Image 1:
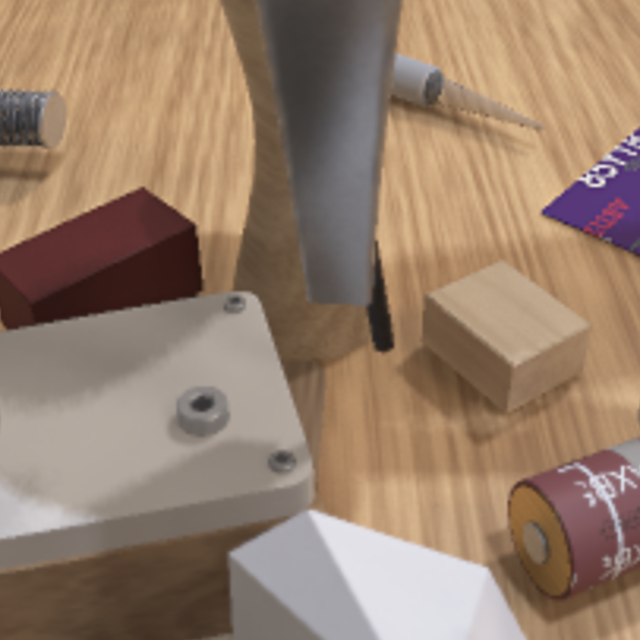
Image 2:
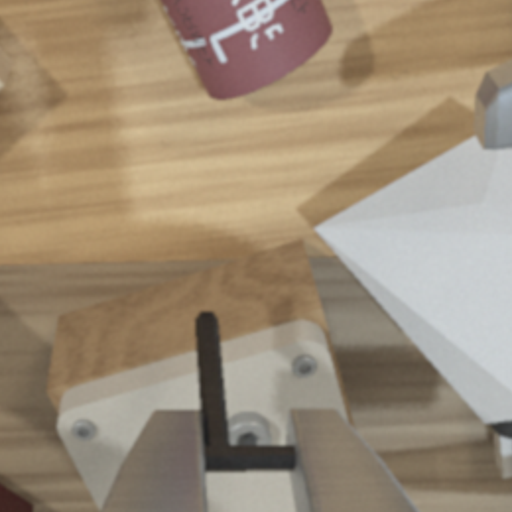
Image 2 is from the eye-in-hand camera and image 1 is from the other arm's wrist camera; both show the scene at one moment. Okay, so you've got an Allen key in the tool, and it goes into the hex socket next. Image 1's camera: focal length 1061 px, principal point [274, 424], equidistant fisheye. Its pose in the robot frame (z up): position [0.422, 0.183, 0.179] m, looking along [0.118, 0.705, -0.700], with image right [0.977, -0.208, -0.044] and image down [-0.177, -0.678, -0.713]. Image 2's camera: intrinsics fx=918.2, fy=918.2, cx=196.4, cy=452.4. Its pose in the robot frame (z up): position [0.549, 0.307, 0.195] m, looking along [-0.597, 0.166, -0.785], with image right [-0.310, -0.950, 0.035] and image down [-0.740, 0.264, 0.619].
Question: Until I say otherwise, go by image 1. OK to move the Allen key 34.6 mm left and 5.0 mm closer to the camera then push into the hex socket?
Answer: No. Swing the Allen key's back end 9° right, pivoting on its tip. Roll it 19° counterclockwise, as seen from its back end. Then make that move, and push it straight in.
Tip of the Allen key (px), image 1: [384, 346]
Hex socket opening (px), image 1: [201, 402]
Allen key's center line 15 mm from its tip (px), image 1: [373, 282]
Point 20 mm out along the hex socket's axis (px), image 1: [191, 318]
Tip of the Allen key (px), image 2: [206, 318]
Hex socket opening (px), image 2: [248, 442]
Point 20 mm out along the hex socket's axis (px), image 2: [256, 506]
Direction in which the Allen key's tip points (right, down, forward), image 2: [-0.04, -0.73, 0.68]
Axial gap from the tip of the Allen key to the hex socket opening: 7.4 mm
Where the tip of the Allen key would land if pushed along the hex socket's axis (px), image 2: [204, 298]
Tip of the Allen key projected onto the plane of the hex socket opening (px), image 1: [383, 376]
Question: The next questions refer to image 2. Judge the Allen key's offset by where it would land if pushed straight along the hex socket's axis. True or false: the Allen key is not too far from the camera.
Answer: True
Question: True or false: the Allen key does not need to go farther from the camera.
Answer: False
